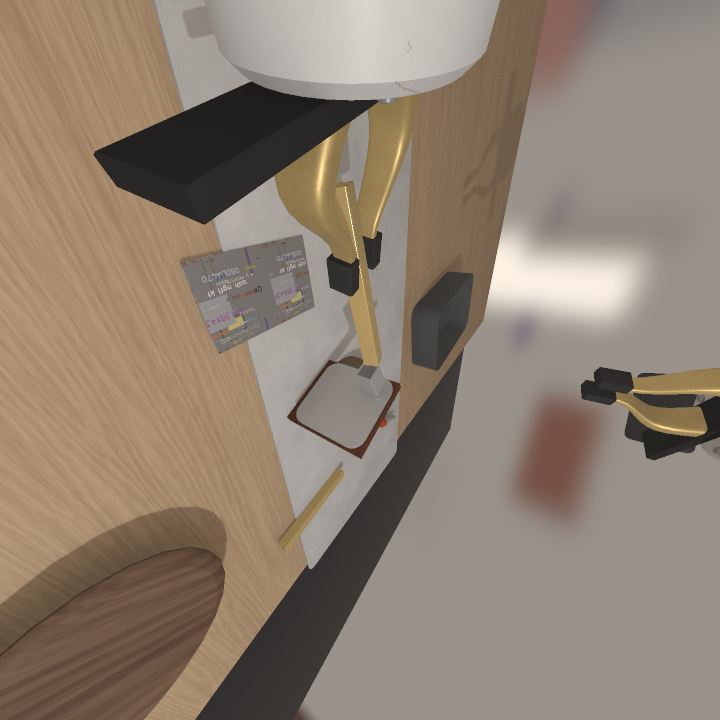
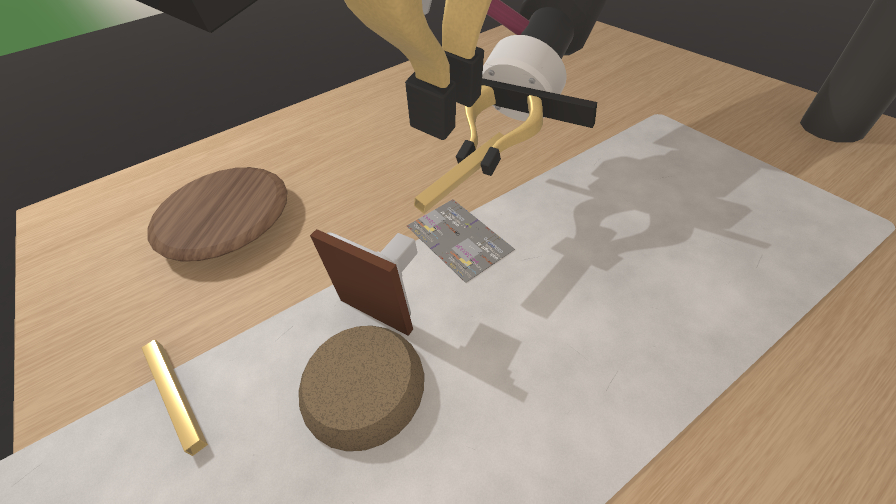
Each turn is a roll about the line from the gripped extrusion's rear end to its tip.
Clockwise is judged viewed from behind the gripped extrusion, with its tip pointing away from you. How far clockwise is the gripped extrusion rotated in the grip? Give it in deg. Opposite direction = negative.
-16
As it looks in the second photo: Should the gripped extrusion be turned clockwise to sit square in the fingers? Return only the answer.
no
